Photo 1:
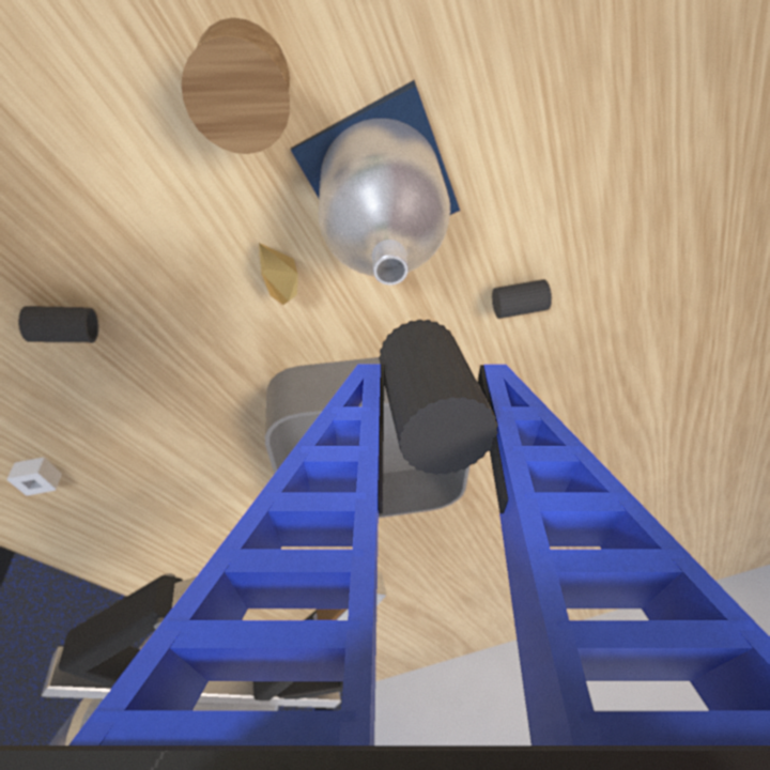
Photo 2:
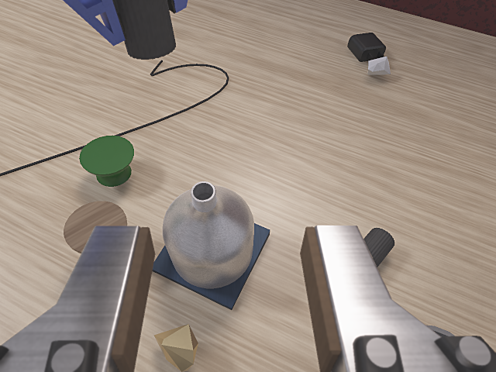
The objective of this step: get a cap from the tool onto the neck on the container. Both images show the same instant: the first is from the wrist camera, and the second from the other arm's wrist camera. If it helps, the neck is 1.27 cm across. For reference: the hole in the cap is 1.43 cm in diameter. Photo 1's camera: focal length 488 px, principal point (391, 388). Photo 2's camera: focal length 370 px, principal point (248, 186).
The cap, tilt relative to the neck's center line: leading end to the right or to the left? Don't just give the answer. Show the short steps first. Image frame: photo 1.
Leading end at (418, 354)
20 mm back along its center line: (437, 407)
If it were straight, that would be at (428, 422)
The difference has a component of 10.5 px to the right
At about 5.04 px/mm, that's 10.5 / 5.04 = 2.1 mm
Its back end leans asin(2.1 / 20) = 6° that way, so its leading end points to the left
So: left

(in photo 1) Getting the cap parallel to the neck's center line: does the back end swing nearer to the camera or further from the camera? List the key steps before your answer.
If it were straight, the cap would be seen about 44° from end-on
It's seen about 33° from end-on
Its back end leans 44 - 33 = 11° nearer to the camera, so its leading end points further from the camera
So: further

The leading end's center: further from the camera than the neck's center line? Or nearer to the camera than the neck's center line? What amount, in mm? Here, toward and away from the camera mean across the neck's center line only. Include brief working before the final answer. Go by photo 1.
Photo 1: leading end at (418, 354), neck at (390, 270)
Photo 2: leading end at (152, 48), neck at (203, 191)
Let g be the gap along the axis, d the offset away from photo 1's camera, and s the offset to the right in photo 1
s ≈ 4.5 mm
In photo 1 it looks 19.3 mm out along the axis: 0.56 g + 0.83 d - 0.02 s = 19.3
In photo 2 it looks 56.1 mm out along the axis: 0.54 g - 0.68 d + 0.5 s = 56.1
Solving: g = 69.8 mm, d = -23.7 mm
So: nearer, 23.7 mm

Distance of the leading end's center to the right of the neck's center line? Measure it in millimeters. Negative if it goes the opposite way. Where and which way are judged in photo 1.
+4.5
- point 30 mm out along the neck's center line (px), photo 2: (197, 155)
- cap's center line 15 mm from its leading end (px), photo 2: (141, 6)
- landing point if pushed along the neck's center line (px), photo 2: (178, 160)
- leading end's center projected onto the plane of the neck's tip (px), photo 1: (395, 207)
